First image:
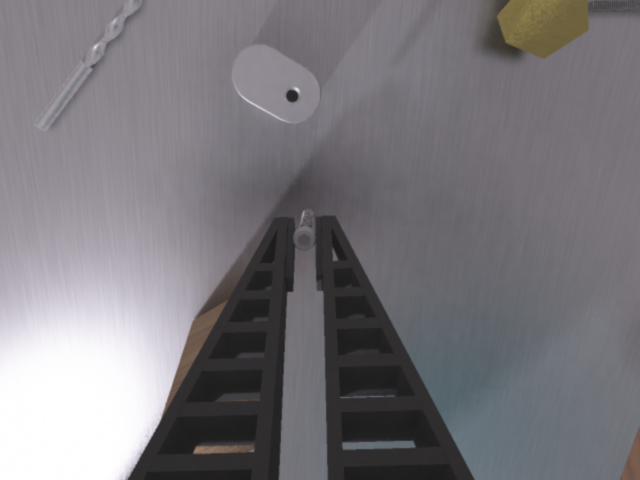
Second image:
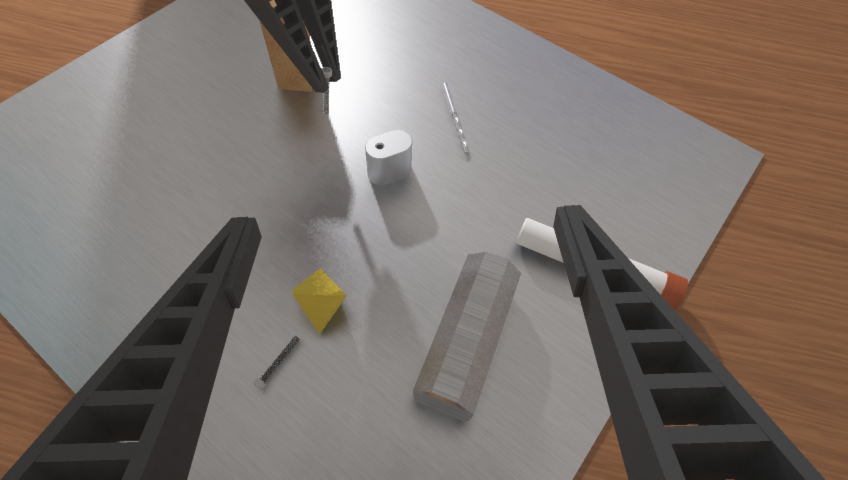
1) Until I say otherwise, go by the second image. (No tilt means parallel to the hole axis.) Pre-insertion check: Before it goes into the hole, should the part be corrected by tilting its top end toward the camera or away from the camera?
Its top end should be tilted 3° toward the camera.

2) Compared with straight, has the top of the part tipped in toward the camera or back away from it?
It has tipped 3 degrees back away from the camera.

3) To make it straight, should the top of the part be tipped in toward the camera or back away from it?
It should be tipped 3 degrees in toward the camera.

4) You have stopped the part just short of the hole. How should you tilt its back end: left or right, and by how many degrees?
Left, 7°

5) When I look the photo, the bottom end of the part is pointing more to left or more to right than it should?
left

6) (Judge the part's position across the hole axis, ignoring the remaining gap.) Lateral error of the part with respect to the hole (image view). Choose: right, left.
Left

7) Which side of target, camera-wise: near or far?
Far.

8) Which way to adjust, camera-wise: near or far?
Near.
